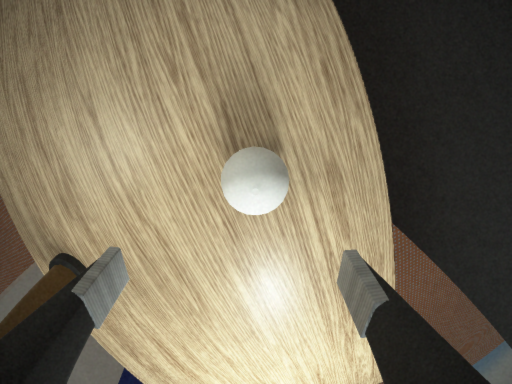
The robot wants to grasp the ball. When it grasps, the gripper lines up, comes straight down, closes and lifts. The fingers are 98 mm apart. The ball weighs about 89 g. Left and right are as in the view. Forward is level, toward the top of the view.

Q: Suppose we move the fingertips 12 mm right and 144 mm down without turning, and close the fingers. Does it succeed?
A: Yes.

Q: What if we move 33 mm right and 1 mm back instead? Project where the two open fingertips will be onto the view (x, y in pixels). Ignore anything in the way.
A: [192, 269] and [400, 261]

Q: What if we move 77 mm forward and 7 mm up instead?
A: [87, 89] and [368, 81]
